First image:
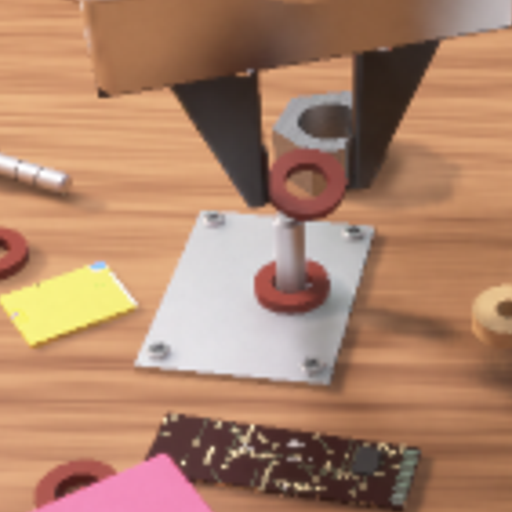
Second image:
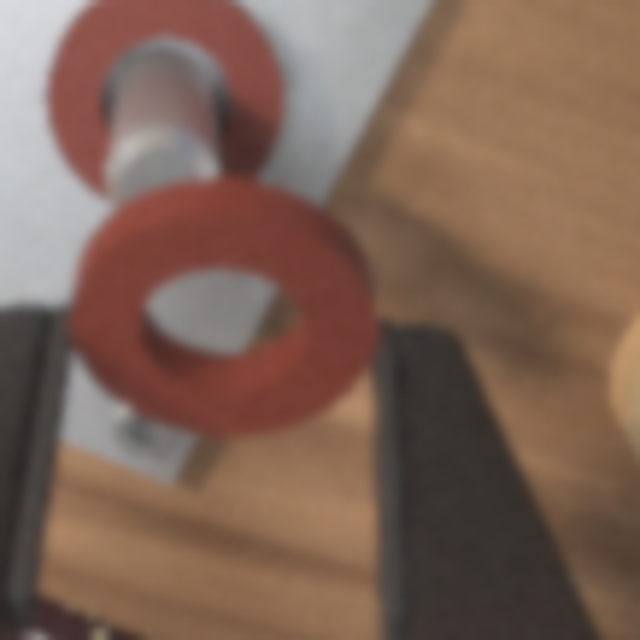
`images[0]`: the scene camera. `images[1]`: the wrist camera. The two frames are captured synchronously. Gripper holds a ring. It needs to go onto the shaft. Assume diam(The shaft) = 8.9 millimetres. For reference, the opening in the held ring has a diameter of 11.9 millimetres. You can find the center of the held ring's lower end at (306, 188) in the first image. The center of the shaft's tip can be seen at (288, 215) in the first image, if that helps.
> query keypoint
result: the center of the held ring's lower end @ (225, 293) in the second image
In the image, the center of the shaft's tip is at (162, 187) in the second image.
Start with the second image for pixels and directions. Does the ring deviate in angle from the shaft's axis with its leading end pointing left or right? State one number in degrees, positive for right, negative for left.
+4
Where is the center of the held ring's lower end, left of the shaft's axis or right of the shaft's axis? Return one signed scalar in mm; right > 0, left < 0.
+4.7
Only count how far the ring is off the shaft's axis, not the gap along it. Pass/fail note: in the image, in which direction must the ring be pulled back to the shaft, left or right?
Left
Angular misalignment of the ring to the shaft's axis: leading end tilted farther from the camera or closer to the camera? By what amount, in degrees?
closer, 21 degrees
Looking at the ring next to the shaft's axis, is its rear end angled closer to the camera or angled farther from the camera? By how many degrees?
farther, 21 degrees
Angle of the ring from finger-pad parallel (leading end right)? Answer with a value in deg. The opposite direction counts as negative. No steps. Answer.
0
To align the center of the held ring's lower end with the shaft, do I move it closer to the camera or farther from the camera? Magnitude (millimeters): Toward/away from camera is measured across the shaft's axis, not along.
closer, 4.2 mm
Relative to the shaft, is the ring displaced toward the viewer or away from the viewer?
Away from the viewer
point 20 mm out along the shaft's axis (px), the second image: (157, 282)
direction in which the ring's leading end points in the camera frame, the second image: [0.01, -0.73, 0.68]
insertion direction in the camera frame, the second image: [-0.06, -0.44, 0.90]
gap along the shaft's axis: 11.4 mm
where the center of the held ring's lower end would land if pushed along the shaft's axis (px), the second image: (222, 239)
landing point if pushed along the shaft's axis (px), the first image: (308, 220)
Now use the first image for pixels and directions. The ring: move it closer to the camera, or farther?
Farther
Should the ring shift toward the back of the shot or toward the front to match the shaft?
Toward the back
